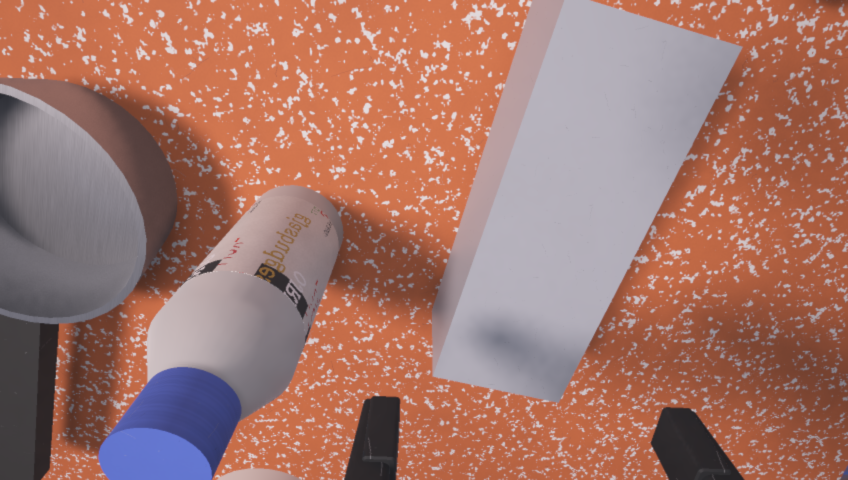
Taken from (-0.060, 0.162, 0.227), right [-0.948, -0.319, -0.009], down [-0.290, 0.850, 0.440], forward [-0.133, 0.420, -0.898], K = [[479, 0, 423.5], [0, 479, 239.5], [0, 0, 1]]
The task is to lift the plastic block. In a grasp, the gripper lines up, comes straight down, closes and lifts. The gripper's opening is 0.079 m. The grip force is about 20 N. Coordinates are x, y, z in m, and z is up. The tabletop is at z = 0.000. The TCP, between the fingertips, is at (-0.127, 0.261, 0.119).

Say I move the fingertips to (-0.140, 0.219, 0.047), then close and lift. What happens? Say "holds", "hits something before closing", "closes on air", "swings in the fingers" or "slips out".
holds

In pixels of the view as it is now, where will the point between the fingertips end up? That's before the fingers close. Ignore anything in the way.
(567, 220)
